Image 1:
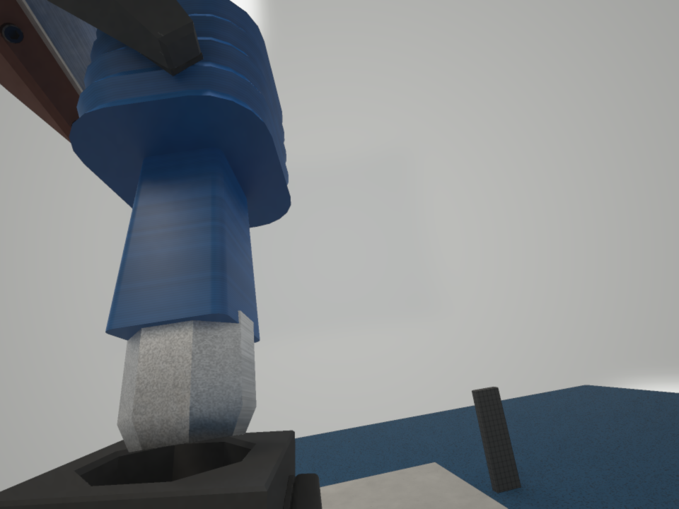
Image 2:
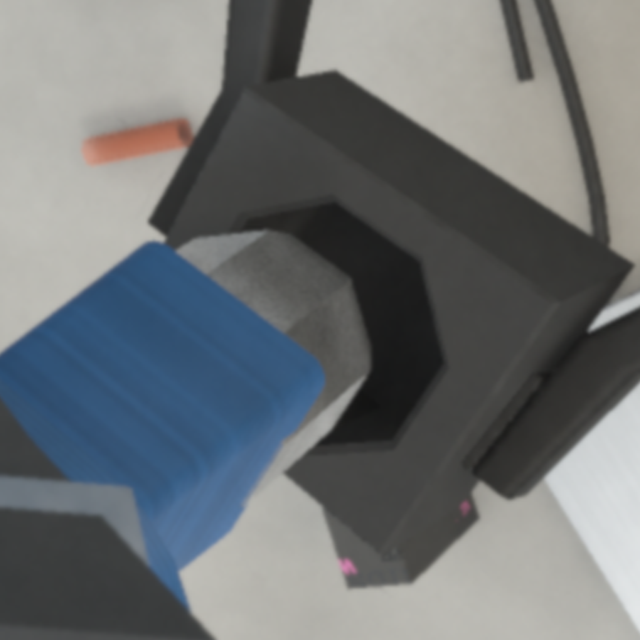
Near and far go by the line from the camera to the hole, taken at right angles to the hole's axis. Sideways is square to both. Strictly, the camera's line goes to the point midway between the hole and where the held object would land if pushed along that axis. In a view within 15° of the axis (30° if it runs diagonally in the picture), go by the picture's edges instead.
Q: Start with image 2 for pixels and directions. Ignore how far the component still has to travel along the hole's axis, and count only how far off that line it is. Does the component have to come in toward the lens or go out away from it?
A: in
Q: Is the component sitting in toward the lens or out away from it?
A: out
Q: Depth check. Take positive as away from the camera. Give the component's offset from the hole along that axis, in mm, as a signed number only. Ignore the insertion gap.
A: +2
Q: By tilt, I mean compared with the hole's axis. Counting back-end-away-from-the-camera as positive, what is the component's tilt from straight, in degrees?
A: 6 degrees
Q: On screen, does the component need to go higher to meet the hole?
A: No
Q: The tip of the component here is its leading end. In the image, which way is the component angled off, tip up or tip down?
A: Tip up
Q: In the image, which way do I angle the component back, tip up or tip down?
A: Tip down
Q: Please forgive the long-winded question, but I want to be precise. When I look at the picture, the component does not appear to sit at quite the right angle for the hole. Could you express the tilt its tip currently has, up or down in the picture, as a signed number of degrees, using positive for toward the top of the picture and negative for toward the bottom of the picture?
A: +10°
